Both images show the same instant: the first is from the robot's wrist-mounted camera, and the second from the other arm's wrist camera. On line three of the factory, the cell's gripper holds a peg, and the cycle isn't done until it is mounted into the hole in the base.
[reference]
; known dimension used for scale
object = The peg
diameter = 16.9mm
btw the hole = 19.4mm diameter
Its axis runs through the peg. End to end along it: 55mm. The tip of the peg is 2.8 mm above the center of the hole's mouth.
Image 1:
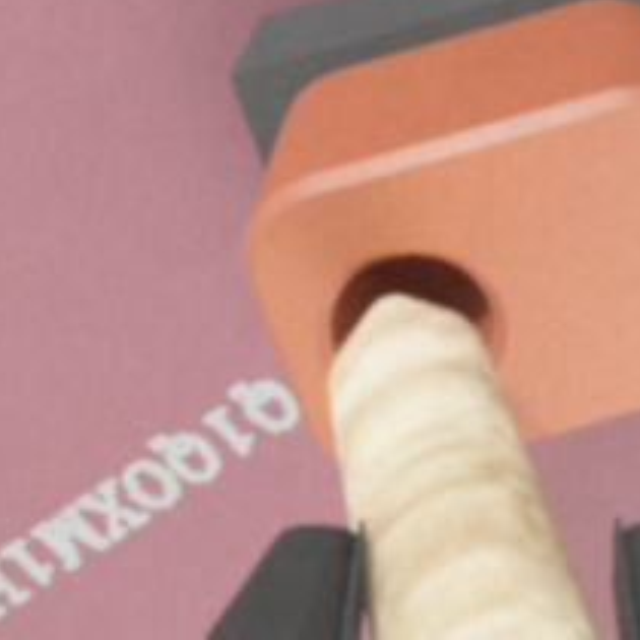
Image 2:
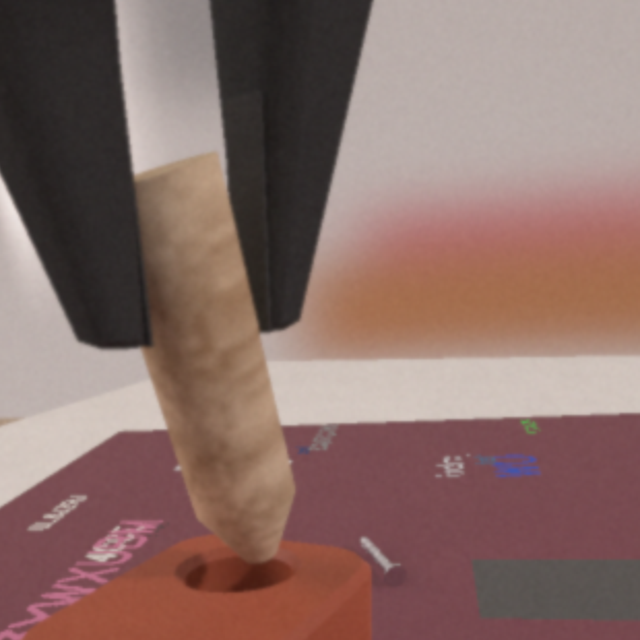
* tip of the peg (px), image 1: (392, 319)
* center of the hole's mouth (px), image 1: (411, 334)
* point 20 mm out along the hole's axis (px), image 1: (403, 460)
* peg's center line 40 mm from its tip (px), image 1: (478, 621)
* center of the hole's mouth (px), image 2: (238, 567)
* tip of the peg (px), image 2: (260, 553)
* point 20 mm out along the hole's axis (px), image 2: (226, 451)
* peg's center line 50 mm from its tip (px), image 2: (166, 219)
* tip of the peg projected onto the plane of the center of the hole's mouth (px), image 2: (261, 568)
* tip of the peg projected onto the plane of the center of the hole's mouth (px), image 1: (394, 305)
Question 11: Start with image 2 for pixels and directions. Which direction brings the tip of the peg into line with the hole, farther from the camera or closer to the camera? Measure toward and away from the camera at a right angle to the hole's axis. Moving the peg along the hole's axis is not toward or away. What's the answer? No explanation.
farther
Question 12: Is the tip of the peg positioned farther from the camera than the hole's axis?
no
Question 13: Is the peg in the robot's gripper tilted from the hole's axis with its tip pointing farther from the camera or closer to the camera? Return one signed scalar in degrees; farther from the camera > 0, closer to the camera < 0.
8.1
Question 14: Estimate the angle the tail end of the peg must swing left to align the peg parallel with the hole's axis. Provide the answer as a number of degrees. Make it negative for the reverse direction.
-10.3
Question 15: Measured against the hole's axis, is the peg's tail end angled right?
no
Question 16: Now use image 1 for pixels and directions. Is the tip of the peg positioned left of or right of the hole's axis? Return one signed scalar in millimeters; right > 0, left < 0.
-2.3
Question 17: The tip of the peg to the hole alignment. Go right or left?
right
